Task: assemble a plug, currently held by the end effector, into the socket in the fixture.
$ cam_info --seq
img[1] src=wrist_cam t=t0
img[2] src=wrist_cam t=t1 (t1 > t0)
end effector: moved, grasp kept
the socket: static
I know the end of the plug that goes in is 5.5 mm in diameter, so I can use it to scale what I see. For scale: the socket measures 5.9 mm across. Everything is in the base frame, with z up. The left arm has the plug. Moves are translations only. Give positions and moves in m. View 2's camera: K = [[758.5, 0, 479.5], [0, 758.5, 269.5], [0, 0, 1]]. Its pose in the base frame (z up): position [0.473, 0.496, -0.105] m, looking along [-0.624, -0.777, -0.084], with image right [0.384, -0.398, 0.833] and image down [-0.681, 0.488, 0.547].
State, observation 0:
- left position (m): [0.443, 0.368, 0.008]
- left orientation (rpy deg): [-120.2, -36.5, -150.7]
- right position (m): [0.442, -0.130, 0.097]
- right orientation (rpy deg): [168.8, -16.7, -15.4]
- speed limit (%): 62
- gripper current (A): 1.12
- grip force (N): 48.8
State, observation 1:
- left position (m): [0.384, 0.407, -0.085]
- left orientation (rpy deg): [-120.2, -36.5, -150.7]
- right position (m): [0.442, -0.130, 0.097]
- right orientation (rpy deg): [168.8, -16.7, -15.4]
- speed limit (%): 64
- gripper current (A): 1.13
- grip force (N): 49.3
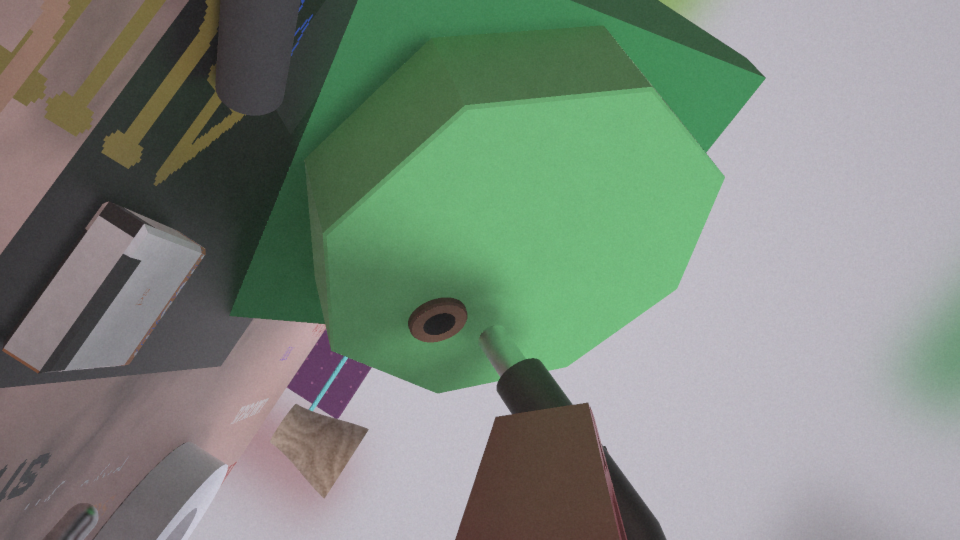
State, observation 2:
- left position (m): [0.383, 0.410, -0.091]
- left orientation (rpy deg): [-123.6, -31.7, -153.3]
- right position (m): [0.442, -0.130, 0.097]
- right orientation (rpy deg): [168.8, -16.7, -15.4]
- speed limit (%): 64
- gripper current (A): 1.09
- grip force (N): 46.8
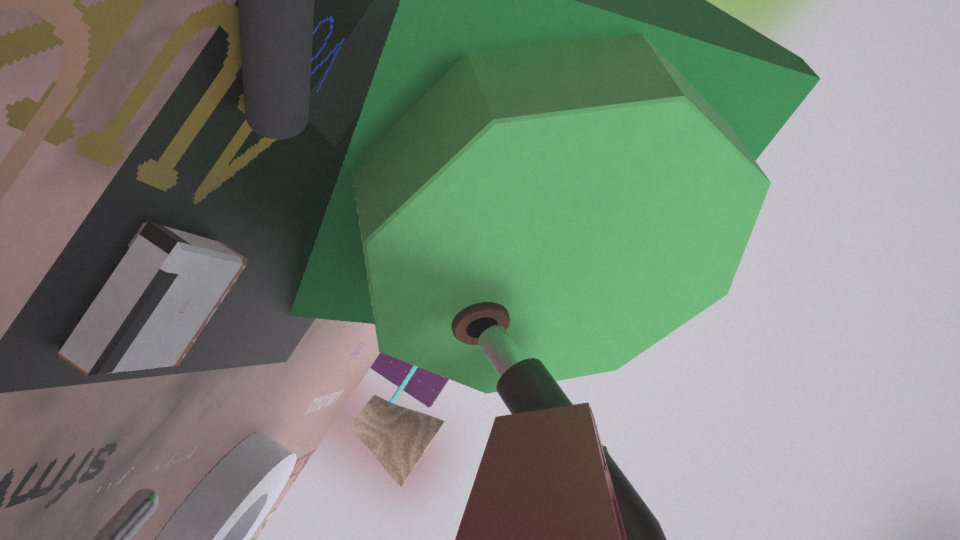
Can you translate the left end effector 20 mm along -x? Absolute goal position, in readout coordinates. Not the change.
[0.363, 0.410, -0.091]

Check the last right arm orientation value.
[168.8, -16.7, -15.4]

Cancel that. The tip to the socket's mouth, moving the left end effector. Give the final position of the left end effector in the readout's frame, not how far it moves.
[0.382, 0.409, -0.093]
